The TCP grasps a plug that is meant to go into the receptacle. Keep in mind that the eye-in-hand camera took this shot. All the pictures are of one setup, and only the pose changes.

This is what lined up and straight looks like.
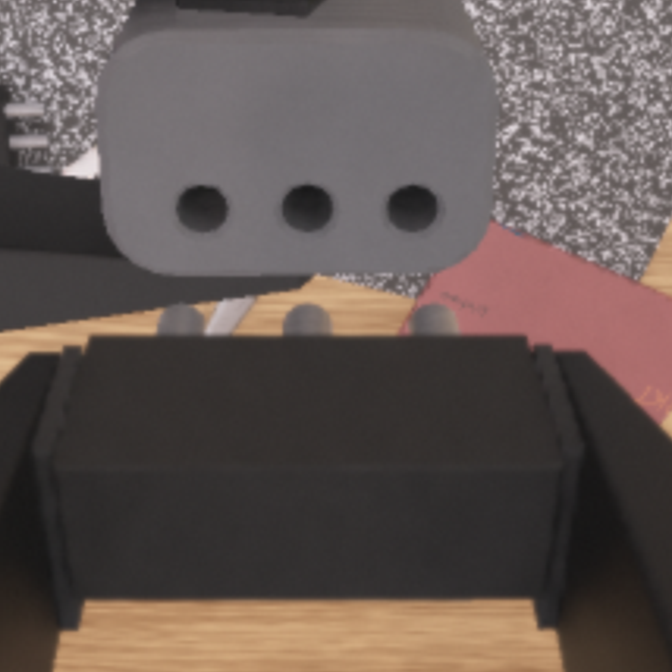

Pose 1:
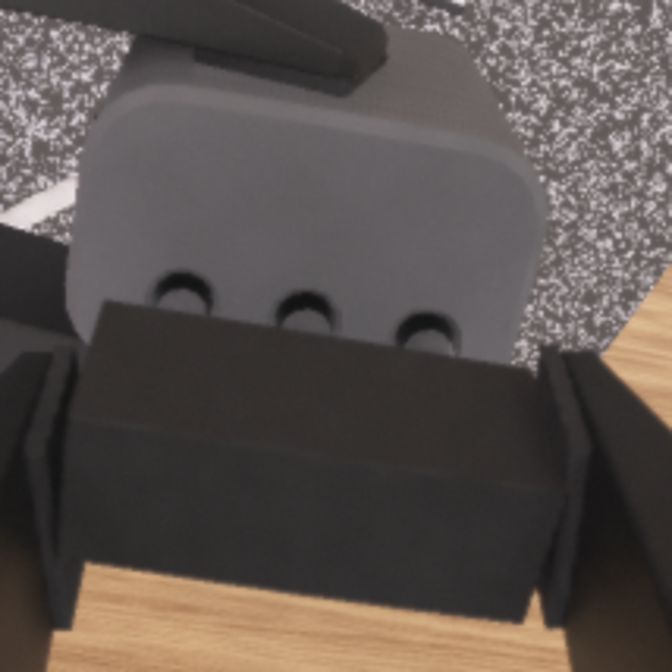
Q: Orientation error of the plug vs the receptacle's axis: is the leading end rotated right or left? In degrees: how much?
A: 0°
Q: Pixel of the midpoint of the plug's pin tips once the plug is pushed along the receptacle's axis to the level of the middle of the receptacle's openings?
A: (305, 323)

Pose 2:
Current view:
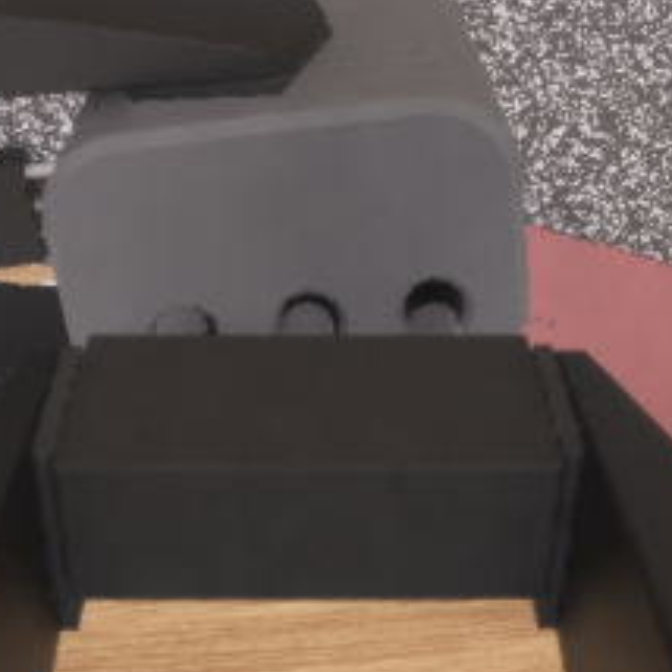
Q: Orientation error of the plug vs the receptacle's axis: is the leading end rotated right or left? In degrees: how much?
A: 0°
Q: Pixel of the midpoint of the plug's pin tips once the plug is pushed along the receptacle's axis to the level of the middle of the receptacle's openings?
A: (307, 324)
